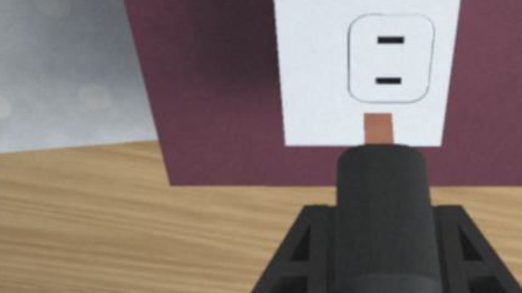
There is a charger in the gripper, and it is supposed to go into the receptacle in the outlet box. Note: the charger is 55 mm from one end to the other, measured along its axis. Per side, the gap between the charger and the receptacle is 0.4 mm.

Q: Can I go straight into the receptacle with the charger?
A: No. Move the charger 4.5 mm right and 2.6 mm away from the camera. Then push it straight in.

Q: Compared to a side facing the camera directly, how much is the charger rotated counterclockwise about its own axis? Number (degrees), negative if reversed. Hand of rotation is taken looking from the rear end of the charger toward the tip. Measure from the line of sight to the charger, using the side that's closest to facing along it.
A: -4

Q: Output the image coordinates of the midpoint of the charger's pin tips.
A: (376, 135)

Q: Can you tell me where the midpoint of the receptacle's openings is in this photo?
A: (389, 61)

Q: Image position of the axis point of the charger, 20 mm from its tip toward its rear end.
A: (379, 198)

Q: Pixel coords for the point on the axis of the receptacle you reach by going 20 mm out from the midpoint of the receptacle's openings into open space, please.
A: (393, 106)

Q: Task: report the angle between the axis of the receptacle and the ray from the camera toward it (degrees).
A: 34°

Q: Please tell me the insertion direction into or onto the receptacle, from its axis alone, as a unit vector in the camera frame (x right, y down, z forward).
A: [-0.01, -0.71, 0.71]

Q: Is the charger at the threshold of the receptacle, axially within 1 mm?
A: no

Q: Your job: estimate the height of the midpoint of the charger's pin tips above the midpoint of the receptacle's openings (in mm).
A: 34.0 mm

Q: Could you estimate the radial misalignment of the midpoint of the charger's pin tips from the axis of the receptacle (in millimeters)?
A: 5.2 mm
